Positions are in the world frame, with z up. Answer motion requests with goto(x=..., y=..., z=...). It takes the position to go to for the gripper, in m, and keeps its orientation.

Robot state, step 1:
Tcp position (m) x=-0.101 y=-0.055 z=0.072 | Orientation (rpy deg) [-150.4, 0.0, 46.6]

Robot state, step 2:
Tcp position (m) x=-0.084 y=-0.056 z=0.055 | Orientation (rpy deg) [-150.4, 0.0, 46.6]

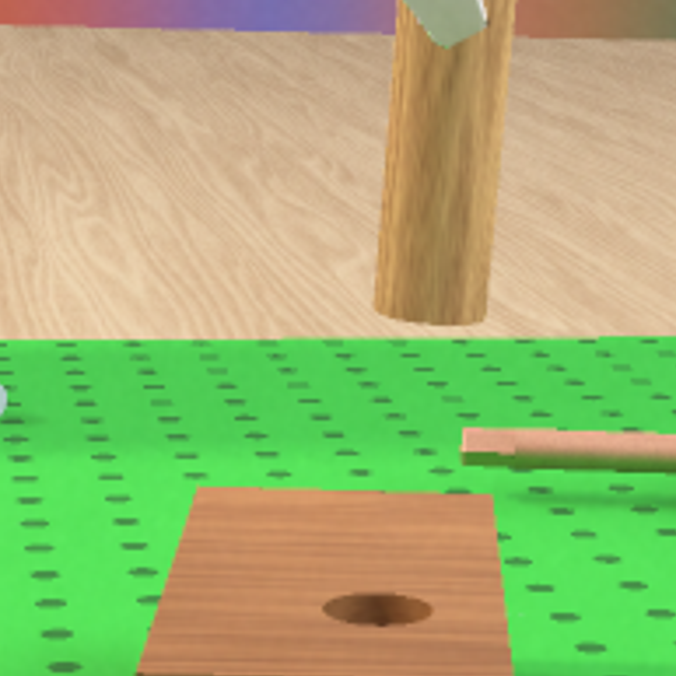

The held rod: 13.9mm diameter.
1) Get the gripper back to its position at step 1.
goto(x=-0.101, y=-0.055, z=0.072)
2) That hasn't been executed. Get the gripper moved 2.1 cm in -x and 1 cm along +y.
goto(x=-0.105, y=-0.046, z=0.055)
